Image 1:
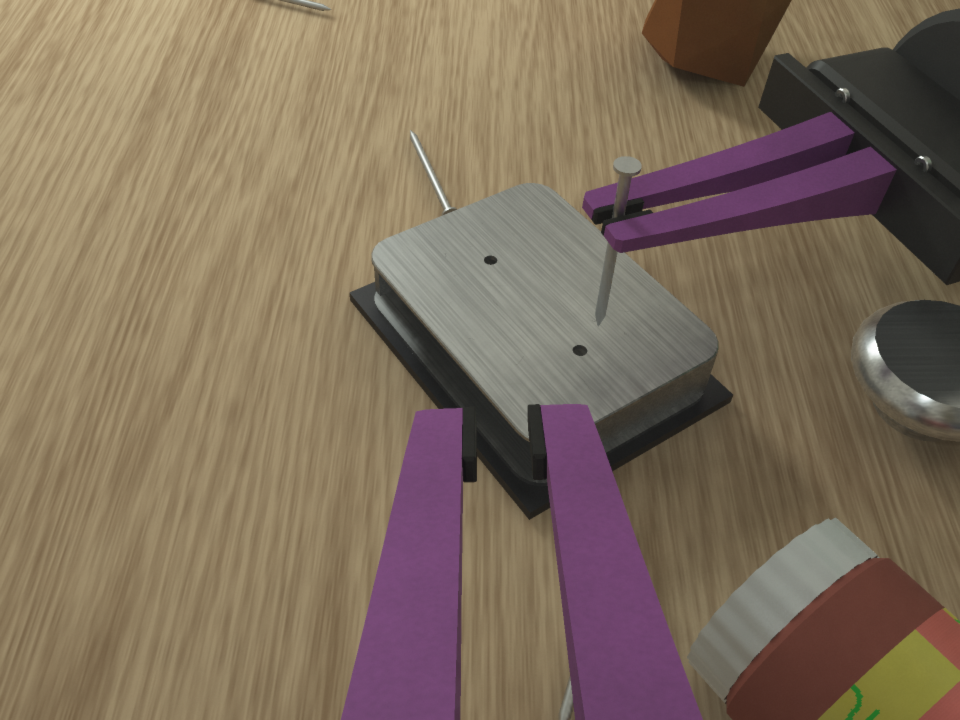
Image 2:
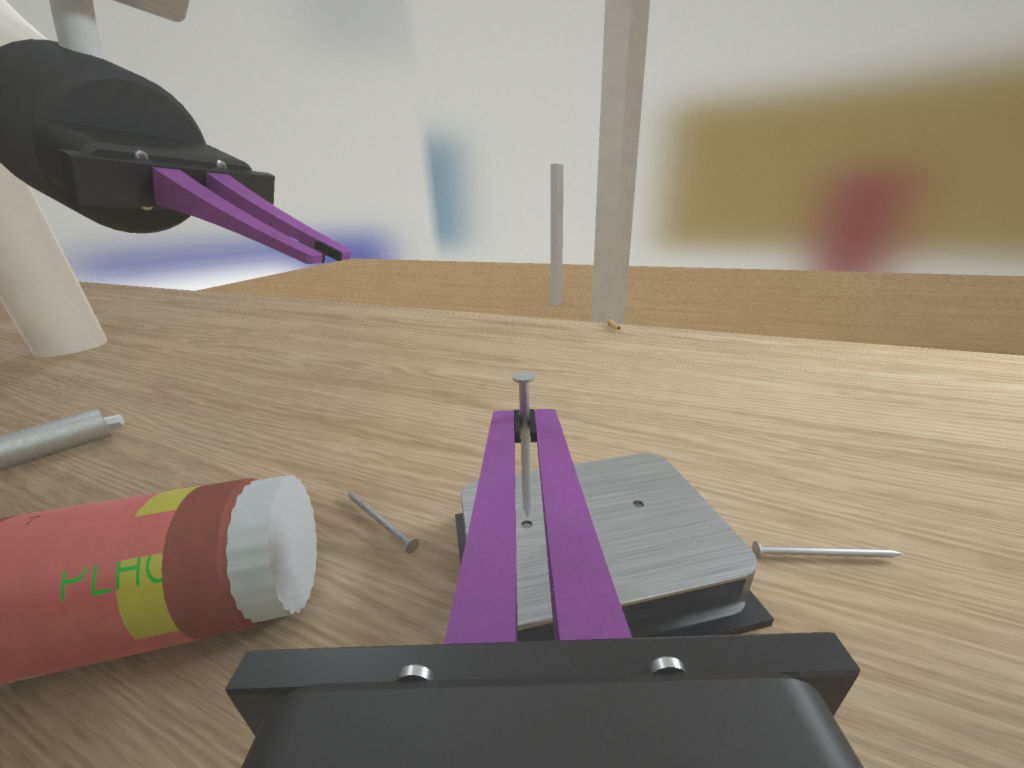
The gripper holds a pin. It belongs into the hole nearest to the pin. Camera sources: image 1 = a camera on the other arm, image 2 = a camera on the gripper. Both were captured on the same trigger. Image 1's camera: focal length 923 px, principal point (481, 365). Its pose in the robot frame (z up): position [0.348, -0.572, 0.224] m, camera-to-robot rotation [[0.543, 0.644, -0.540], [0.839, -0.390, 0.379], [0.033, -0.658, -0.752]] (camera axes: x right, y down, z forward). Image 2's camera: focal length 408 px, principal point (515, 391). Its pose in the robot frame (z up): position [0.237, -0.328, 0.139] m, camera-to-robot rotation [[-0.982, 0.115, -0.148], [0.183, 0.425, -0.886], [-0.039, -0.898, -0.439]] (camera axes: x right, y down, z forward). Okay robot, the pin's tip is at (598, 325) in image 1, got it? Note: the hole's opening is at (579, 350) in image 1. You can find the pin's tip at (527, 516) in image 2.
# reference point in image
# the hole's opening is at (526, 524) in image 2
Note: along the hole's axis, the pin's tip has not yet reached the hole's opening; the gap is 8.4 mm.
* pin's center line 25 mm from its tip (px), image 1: (610, 260)
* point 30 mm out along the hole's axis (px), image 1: (592, 275)
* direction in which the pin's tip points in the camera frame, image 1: [-0.03, 0.66, 0.75]
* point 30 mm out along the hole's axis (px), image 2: (524, 459)
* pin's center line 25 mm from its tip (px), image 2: (525, 460)
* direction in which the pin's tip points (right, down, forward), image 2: [0.03, 0.90, 0.44]
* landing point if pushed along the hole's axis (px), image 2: (527, 534)
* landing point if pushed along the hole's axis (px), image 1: (594, 345)

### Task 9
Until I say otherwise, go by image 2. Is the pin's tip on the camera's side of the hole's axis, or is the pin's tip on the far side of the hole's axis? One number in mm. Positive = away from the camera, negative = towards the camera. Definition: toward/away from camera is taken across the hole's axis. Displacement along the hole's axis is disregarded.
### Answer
-4.9

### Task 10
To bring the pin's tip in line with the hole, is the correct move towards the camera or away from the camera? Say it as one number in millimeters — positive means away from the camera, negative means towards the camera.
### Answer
4.9

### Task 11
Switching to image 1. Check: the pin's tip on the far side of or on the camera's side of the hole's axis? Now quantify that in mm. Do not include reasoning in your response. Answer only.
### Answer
far side, 3.0 mm
